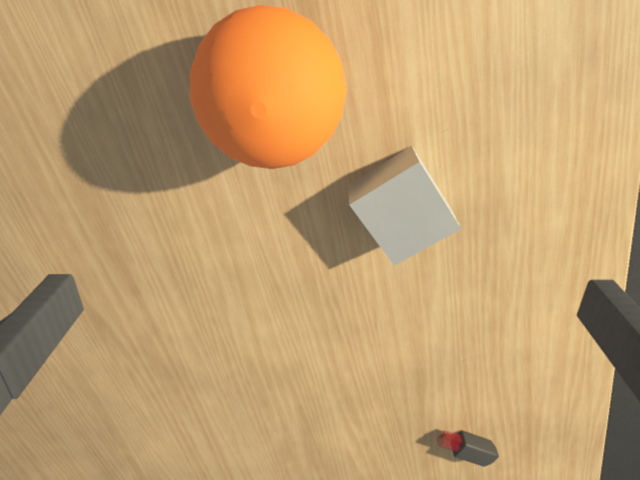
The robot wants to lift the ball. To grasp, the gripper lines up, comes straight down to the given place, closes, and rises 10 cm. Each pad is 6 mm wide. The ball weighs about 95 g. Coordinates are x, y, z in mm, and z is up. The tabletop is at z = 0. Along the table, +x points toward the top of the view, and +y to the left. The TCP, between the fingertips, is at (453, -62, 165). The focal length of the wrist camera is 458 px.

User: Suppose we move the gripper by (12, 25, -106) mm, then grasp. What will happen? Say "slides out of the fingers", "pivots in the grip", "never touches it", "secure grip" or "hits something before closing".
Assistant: slides out of the fingers
